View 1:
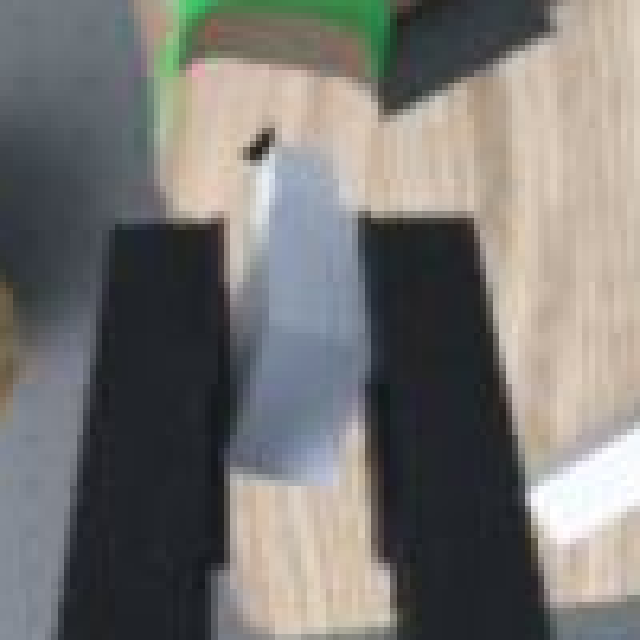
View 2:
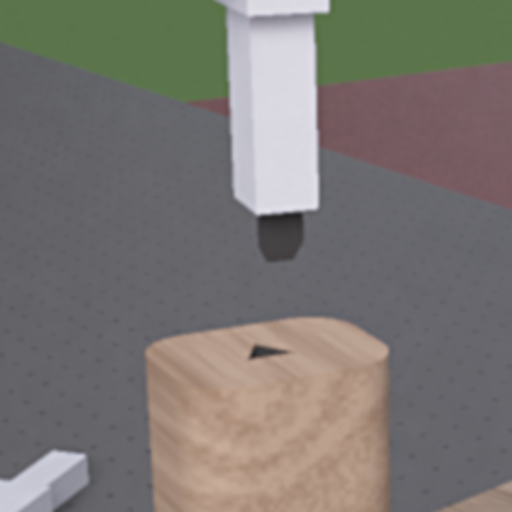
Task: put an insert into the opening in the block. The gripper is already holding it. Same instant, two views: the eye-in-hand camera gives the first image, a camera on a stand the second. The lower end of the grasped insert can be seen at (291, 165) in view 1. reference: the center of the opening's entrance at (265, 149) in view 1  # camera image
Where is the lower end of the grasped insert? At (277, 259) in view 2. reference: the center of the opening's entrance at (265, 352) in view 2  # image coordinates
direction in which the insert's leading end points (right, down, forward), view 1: [-0.02, -0.44, 0.90]
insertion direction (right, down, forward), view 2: [0.00, 0.94, 0.33]
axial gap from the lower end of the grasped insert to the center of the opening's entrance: 11.0 mm
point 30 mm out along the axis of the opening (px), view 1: (264, 234)
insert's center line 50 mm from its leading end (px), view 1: (295, 333)
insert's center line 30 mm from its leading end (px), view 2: (269, 16)
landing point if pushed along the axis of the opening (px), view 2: (280, 343)
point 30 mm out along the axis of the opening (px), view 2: (257, 113)
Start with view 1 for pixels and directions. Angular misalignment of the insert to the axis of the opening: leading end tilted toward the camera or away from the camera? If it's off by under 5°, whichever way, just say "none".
none
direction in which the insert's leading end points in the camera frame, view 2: [0.00, 0.94, 0.33]
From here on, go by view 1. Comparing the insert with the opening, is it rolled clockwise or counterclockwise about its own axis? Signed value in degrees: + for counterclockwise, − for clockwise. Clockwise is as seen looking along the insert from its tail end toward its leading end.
-6.1
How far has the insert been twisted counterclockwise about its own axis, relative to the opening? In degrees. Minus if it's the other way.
-6.1
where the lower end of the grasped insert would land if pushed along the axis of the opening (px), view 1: (290, 137)
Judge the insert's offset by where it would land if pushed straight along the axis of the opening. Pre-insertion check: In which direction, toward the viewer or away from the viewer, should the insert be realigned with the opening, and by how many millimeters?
Away from the viewer, 1.7 mm
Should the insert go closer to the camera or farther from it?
Farther
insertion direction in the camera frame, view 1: [-0.02, -0.44, 0.90]
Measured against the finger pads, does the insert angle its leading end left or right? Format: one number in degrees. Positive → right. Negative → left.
0.0
